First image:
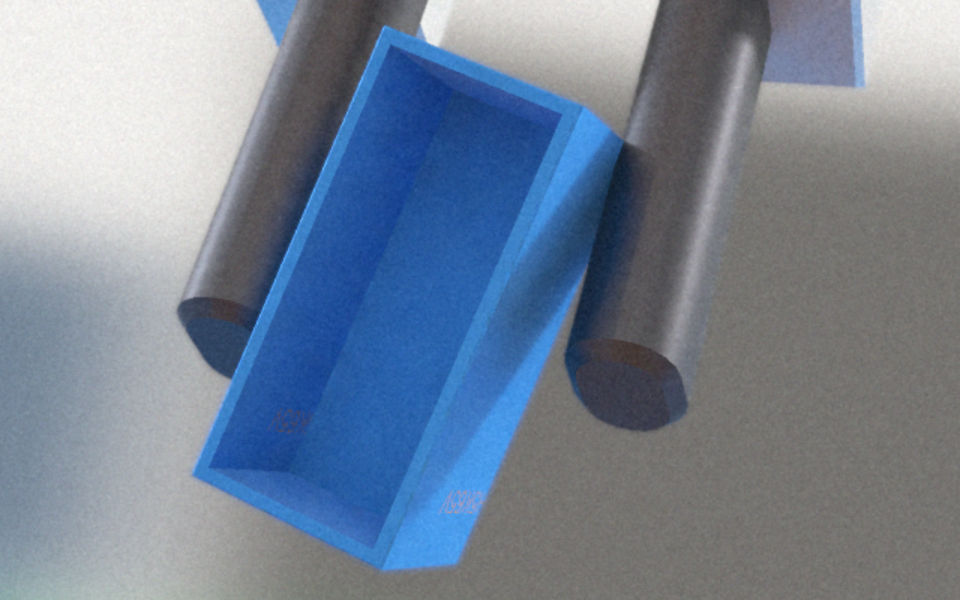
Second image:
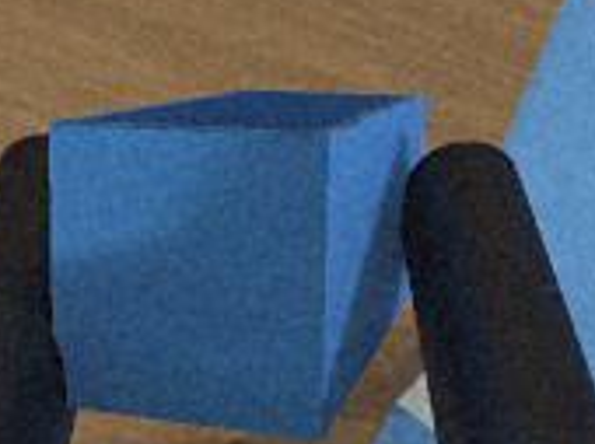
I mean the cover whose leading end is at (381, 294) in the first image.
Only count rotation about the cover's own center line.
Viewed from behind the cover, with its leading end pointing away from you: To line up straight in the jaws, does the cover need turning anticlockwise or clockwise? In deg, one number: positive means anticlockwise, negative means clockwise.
-17

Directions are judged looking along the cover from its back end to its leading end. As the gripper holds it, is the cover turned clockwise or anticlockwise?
anticlockwise

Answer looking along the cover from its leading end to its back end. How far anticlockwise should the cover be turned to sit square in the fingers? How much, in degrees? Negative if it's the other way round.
17

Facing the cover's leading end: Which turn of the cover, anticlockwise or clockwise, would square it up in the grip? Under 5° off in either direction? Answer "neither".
anticlockwise

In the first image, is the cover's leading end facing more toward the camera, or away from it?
toward
